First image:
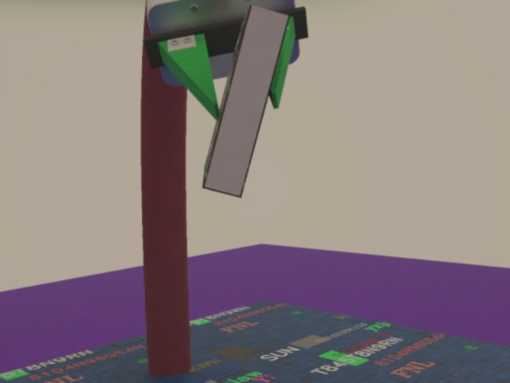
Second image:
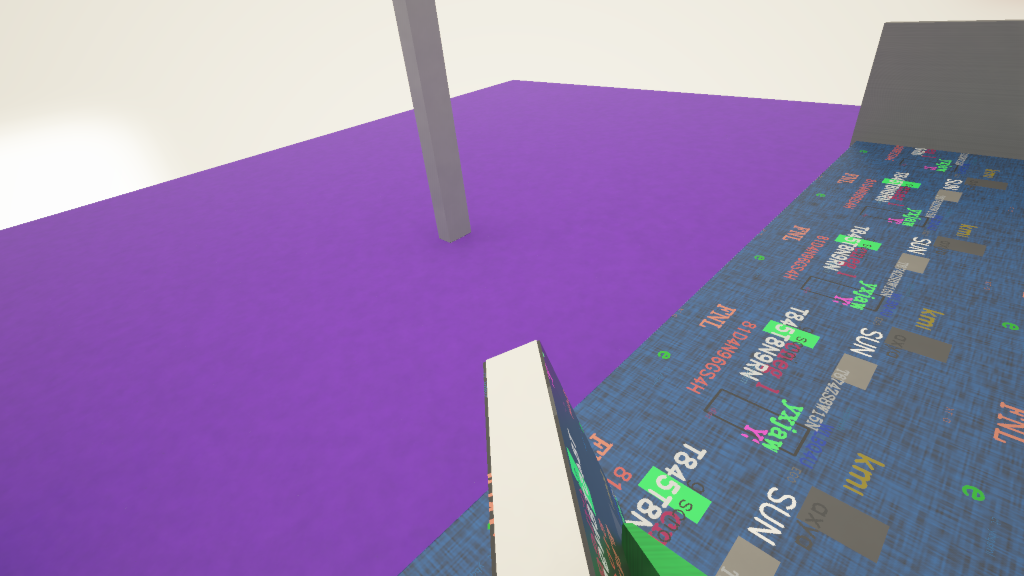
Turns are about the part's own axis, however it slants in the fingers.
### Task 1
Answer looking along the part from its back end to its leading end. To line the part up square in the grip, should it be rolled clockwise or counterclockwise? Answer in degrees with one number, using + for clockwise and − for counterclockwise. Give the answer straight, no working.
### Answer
26
